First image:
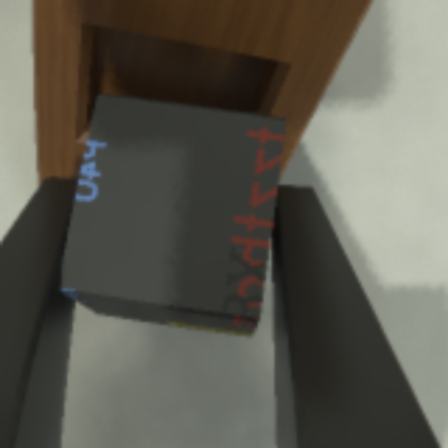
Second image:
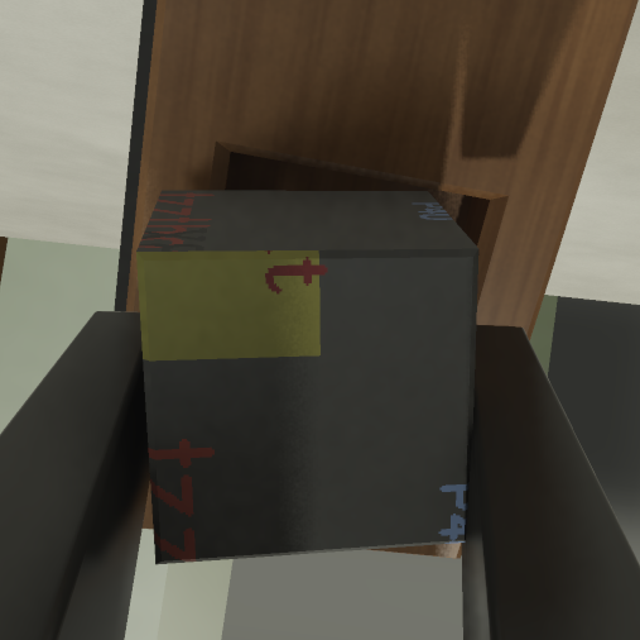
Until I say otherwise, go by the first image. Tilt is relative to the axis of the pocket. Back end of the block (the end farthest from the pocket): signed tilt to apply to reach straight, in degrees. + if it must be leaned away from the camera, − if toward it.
-15°

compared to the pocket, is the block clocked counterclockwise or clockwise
counterclockwise

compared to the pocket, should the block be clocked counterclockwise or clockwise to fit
clockwise

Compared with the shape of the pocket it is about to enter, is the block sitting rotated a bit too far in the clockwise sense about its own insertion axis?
No

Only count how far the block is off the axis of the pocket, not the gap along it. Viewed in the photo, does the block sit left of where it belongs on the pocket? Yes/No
No

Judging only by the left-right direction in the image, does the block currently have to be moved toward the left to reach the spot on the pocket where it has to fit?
Yes

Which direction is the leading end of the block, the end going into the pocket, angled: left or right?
right

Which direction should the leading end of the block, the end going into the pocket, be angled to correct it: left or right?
left

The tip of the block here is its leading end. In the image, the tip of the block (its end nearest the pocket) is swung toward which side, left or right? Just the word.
right
